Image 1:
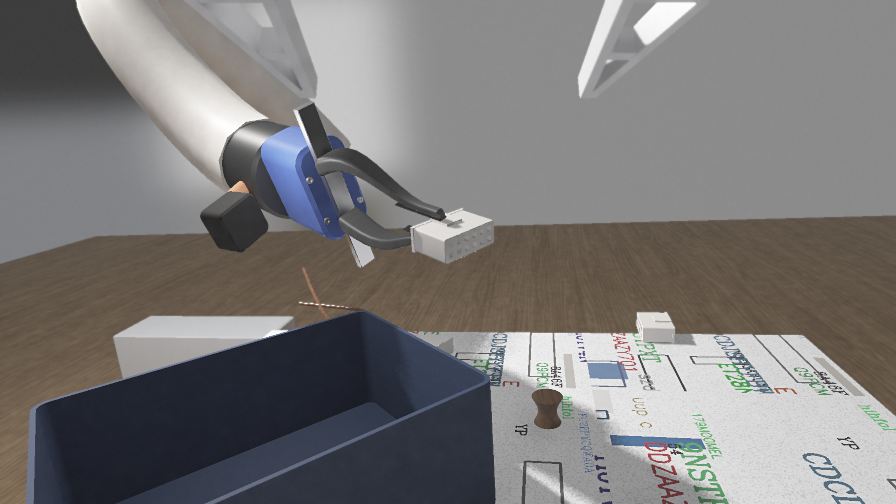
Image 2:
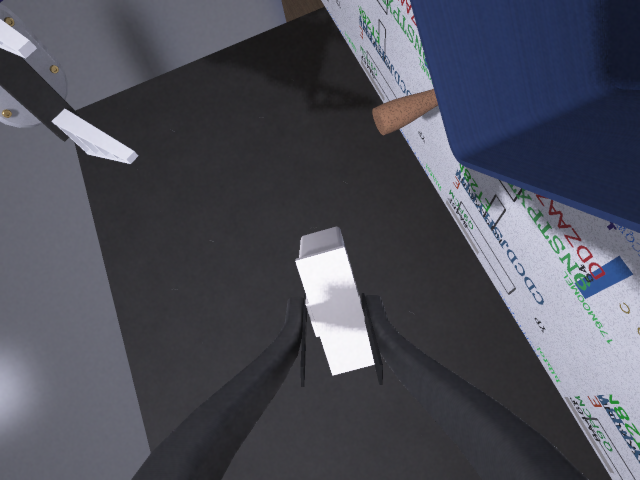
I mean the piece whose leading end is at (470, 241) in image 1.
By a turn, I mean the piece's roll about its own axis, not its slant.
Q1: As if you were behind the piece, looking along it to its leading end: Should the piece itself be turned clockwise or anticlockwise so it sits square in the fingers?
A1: clockwise
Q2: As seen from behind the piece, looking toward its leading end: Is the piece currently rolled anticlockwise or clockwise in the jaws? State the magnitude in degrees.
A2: 15.1° anticlockwise
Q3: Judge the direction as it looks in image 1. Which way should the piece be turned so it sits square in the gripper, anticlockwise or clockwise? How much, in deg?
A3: 15.1° anticlockwise
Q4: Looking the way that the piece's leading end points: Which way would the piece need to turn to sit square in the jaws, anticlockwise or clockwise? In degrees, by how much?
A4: 15.1° clockwise
